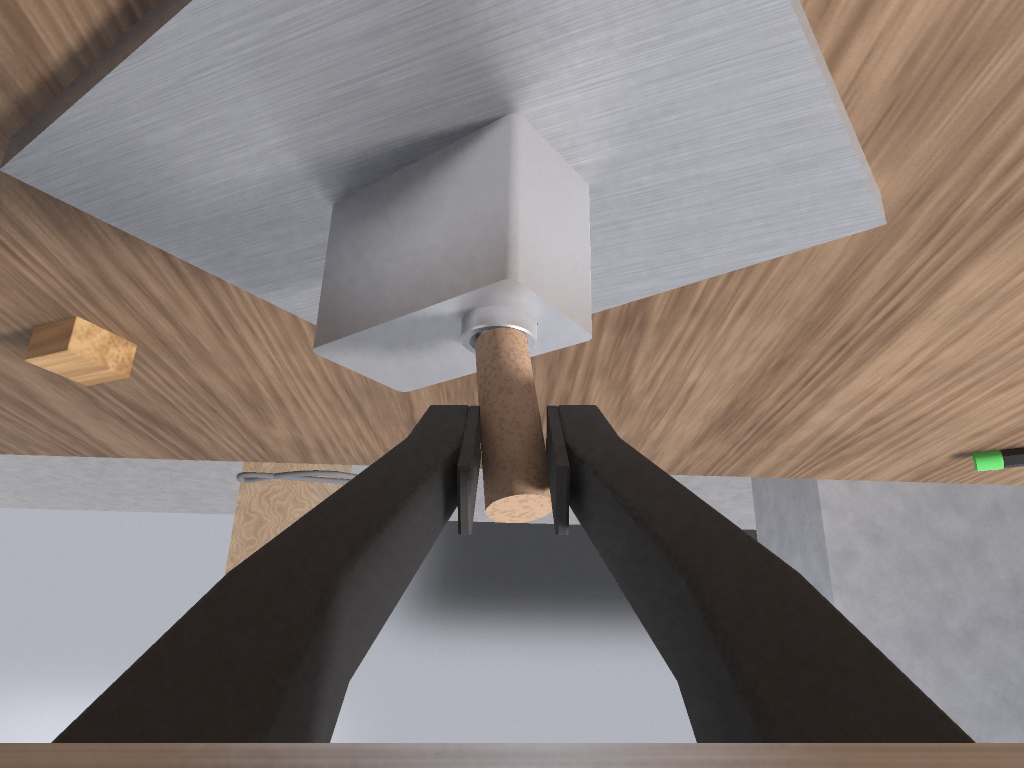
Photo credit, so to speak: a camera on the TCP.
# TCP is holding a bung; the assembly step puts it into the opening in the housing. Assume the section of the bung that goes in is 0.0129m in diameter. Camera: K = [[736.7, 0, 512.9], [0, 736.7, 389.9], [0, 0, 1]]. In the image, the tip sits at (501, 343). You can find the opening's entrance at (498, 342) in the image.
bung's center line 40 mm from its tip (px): (519, 507)
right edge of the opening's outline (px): (528, 343)
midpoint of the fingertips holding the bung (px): (513, 432)
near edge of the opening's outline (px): (499, 329)
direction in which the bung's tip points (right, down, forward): [-0.10, -0.84, 0.53]
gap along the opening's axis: 1.4 mm
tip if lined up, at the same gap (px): (498, 348)
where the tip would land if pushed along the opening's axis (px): (501, 337)
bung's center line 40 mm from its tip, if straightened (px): (495, 519)

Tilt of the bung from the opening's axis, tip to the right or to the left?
left

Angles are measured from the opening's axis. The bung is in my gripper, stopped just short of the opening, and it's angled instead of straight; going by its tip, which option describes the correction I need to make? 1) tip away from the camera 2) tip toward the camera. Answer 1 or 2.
2

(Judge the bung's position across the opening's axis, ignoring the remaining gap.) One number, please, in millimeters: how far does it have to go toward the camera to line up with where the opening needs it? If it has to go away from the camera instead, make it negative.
-2.6 mm

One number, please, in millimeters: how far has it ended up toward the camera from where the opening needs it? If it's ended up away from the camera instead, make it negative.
+2.6 mm
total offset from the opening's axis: 2.7 mm
